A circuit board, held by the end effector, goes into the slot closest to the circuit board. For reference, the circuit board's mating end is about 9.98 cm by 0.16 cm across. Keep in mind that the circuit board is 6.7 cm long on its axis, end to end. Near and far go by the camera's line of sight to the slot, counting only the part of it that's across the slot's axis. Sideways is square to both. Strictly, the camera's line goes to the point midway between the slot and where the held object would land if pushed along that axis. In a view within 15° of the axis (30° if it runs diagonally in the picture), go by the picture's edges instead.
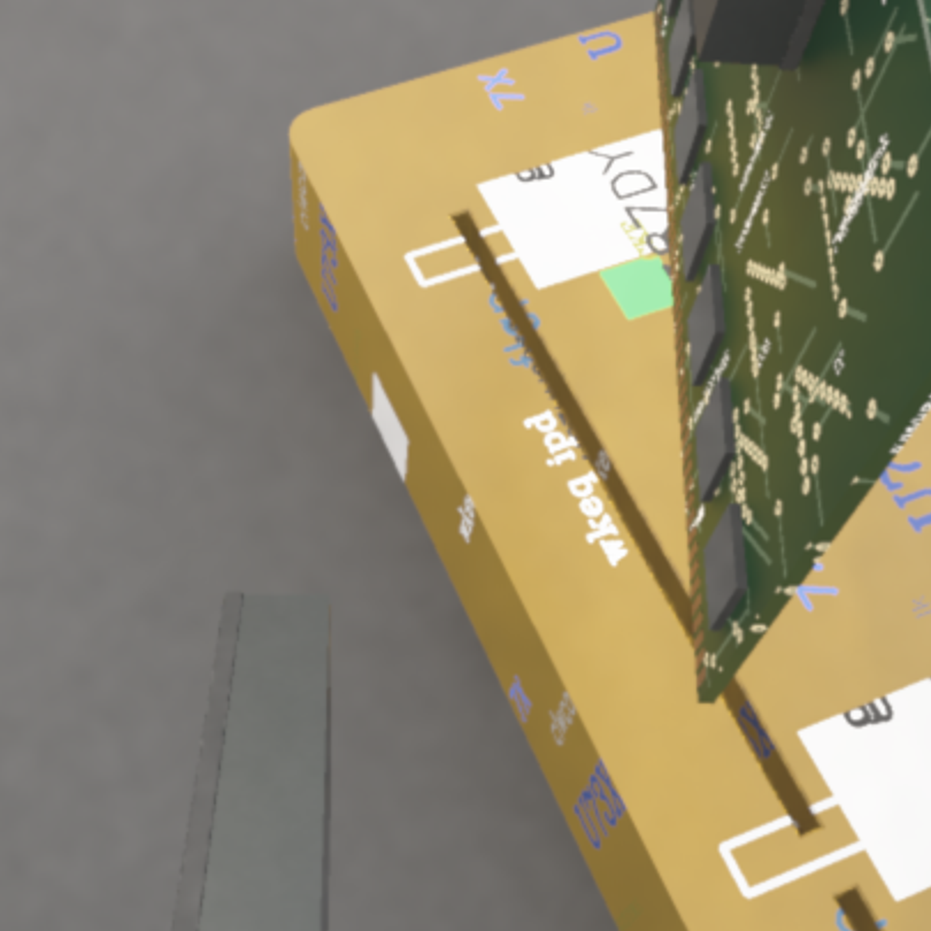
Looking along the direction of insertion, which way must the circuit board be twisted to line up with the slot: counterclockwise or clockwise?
counterclockwise
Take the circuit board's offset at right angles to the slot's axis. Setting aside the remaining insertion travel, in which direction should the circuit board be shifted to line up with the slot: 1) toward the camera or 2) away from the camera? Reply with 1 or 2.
1
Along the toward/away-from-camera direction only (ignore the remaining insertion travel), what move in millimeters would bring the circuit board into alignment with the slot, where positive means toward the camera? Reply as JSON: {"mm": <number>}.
{"mm": 9.2}
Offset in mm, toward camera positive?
-9.2 mm
